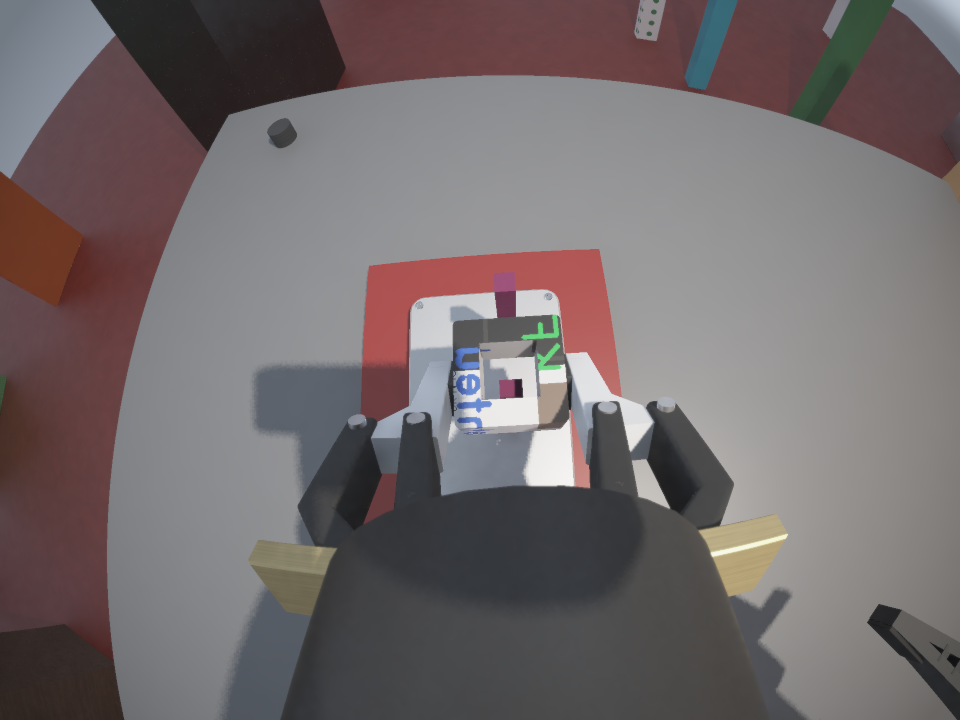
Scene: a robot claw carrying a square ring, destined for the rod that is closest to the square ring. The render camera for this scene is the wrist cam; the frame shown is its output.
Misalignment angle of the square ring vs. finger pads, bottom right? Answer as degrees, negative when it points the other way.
0
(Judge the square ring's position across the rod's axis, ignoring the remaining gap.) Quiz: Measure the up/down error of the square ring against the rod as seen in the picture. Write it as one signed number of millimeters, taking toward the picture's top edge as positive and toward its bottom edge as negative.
+2 mm
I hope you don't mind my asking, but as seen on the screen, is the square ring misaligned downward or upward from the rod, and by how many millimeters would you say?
Upward, 2 mm
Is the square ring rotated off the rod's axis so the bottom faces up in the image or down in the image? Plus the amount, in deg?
0°
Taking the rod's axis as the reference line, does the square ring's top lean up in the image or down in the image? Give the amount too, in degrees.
0°
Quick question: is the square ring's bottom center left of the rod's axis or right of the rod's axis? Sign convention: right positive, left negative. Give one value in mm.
0
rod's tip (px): [511, 390]
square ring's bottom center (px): [510, 383]
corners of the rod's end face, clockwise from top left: [499, 380], [522, 378], [523, 401], [500, 402]
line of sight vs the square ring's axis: 14°
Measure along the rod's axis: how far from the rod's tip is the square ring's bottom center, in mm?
Hard to tell from nearly end-on: probably 0 to 13 mm. A look from the side would settle it.
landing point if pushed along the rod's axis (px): [510, 384]
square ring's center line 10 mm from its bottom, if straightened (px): [509, 375]
